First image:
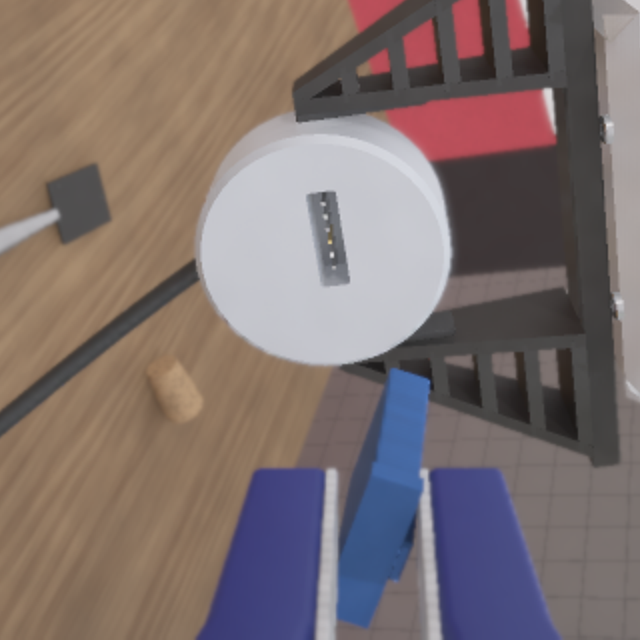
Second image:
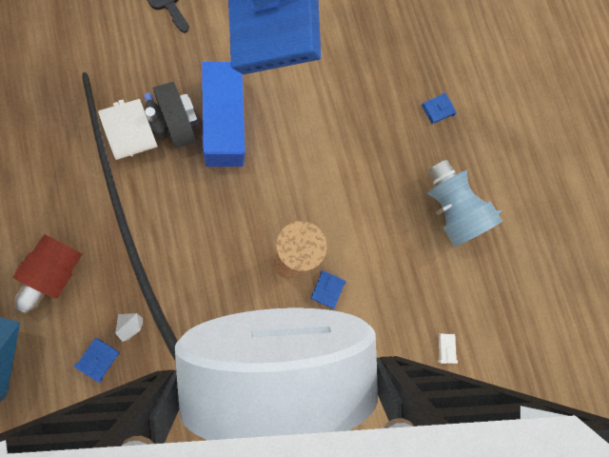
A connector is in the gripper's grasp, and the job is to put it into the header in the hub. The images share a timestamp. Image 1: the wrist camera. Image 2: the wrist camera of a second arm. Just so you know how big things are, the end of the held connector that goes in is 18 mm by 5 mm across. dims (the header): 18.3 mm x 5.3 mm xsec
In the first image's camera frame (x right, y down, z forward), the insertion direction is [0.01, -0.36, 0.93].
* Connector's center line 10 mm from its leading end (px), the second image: [273, 14]

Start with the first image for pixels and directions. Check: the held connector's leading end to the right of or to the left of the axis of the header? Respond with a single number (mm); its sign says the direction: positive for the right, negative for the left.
9.8
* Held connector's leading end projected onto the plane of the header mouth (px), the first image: [384, 233]

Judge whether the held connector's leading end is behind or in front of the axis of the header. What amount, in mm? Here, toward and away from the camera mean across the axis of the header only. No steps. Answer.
In front, 1.5 mm

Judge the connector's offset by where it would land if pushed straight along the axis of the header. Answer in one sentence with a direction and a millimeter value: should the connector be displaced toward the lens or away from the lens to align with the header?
It should be displaced 1.5 mm away from the lens.

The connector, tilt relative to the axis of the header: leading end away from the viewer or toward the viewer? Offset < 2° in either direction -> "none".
none

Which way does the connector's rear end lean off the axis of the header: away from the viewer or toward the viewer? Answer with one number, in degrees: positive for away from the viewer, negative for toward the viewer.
0.6
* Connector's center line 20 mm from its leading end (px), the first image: [371, 545]

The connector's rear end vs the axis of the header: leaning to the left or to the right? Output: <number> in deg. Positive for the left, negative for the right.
6.3

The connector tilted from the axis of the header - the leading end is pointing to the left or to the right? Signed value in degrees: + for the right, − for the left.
6.3

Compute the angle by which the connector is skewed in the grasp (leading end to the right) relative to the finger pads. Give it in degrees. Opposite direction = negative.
6.3

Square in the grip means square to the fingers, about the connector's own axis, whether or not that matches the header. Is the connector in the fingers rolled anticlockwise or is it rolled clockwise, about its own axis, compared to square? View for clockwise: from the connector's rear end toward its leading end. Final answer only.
Clockwise
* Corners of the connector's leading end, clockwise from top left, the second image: [230, 68], [312, 51], [322, 59], [242, 75]
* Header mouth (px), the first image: [328, 239]
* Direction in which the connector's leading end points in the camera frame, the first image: [0.12, -0.36, 0.93]

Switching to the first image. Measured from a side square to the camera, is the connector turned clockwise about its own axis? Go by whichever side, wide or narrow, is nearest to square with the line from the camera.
Yes
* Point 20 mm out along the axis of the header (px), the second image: [286, 244]

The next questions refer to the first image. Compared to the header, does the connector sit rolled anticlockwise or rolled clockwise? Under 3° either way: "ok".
Clockwise

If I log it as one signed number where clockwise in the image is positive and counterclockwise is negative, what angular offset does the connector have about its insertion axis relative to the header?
24.7°
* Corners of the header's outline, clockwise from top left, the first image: [305, 194], [335, 190], [350, 284], [321, 287]
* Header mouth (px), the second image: [290, 331]
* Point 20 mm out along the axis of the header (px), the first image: [323, 294]
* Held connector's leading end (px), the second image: [275, 64]
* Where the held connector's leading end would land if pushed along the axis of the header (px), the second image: [290, 345]
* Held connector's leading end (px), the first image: [389, 430]
